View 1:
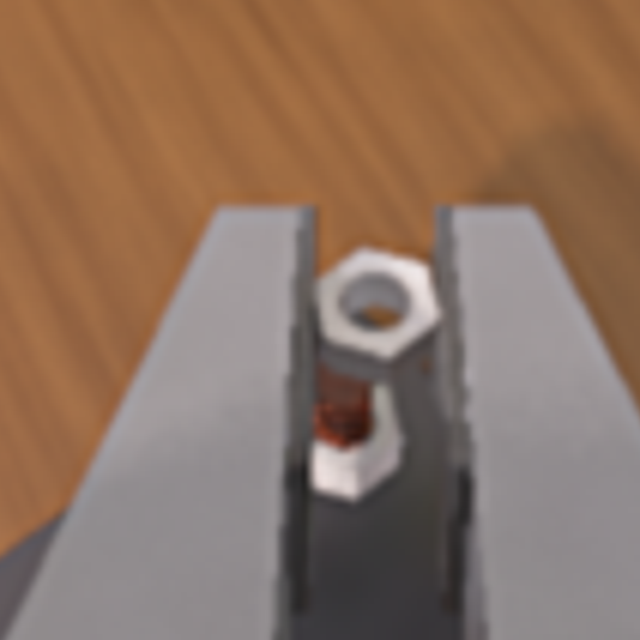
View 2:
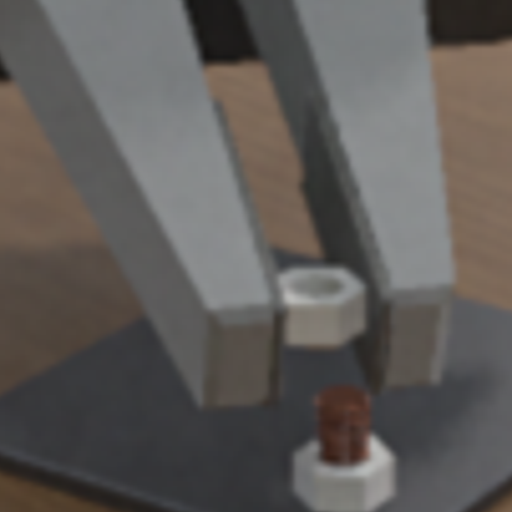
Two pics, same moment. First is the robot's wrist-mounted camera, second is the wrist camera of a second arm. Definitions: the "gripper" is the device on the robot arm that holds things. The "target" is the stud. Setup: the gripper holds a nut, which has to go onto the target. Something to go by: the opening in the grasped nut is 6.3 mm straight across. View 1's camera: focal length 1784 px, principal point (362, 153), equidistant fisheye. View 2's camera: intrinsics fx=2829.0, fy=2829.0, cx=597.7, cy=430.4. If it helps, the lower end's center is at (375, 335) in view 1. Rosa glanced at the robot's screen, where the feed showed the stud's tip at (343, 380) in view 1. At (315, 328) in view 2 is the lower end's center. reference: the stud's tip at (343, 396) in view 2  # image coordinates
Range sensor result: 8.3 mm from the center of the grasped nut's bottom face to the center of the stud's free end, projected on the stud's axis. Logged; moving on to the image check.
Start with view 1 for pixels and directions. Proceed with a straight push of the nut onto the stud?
Not yet. Shift the nut 3 mm left and 1 mm farther from the camera. Then push it straight on.
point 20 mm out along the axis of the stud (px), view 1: (340, 248)
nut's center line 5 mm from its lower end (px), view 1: (375, 302)
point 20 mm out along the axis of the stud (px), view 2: (342, 229)
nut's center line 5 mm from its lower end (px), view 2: (315, 287)
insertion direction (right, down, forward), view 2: [-0.03, 0.89, 0.45]
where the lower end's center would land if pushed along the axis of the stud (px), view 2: (316, 396)
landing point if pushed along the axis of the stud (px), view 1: (375, 386)
